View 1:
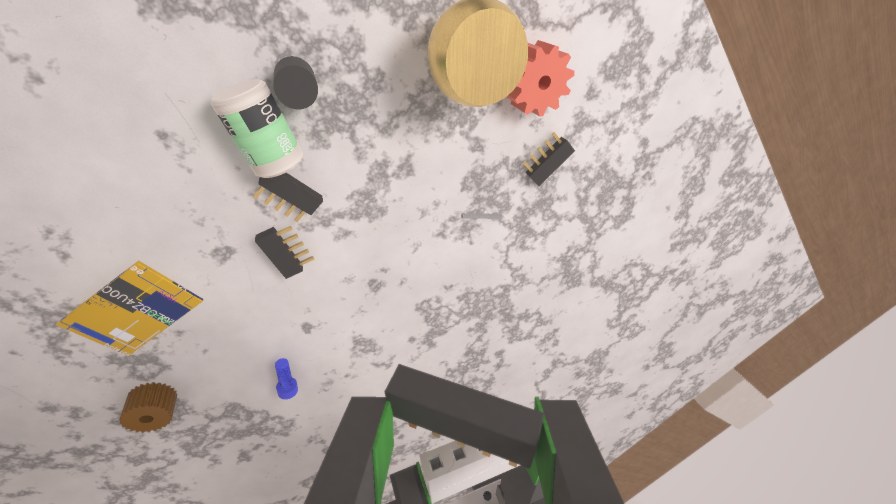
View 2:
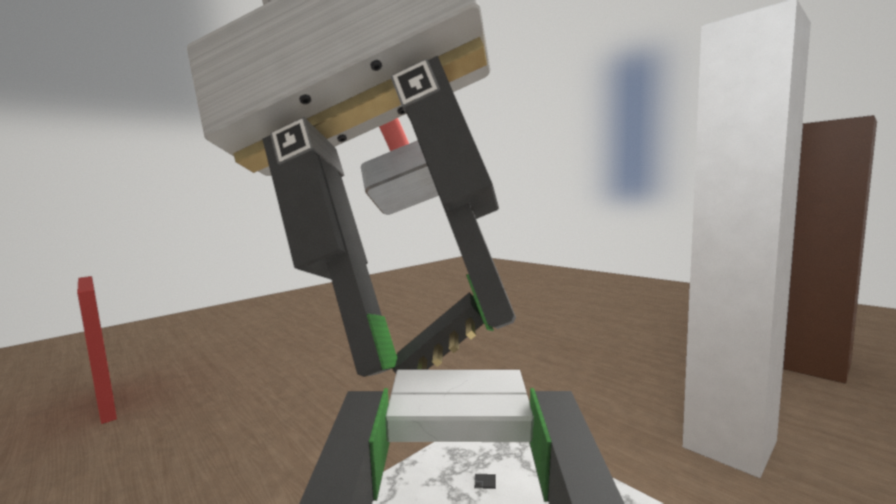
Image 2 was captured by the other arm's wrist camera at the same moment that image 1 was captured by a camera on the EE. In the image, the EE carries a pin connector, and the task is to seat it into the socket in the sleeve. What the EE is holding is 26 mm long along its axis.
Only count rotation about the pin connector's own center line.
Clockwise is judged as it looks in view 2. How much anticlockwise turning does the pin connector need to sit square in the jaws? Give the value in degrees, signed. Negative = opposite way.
-19
